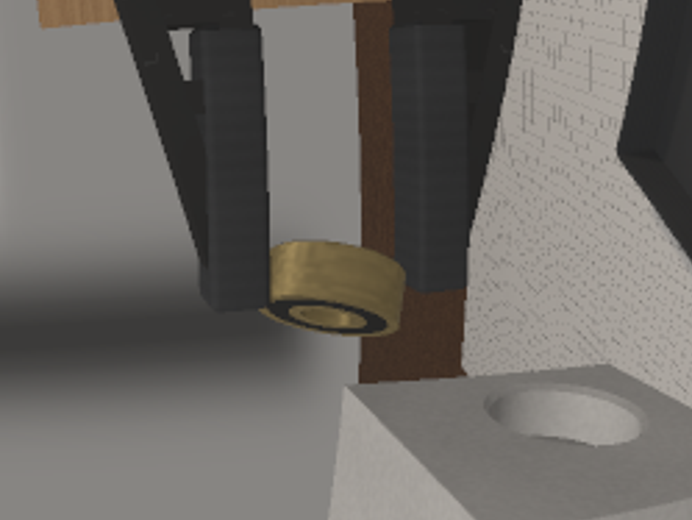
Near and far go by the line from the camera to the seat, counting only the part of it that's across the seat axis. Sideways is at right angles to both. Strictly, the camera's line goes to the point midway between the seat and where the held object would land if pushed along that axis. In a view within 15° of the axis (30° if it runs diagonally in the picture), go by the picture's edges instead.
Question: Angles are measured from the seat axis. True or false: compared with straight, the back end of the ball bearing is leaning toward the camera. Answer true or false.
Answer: false
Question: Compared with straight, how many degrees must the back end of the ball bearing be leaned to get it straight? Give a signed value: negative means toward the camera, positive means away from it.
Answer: -29°
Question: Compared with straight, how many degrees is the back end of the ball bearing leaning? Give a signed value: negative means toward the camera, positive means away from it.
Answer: +29°
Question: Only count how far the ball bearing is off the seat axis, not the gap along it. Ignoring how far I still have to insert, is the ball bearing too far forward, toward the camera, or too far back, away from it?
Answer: It's too far back.
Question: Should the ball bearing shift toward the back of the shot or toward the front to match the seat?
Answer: Toward the front
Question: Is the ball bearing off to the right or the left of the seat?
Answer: It's off to the left.
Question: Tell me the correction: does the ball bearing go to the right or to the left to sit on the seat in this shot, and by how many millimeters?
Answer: To the right, 27.4 millimeters
